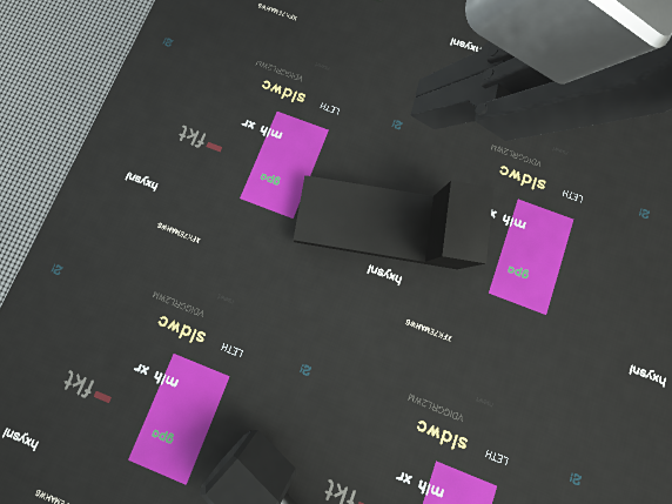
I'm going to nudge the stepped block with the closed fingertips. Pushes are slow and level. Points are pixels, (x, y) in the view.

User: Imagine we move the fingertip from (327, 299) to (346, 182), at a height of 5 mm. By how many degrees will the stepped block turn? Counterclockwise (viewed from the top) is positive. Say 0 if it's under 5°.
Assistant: -46
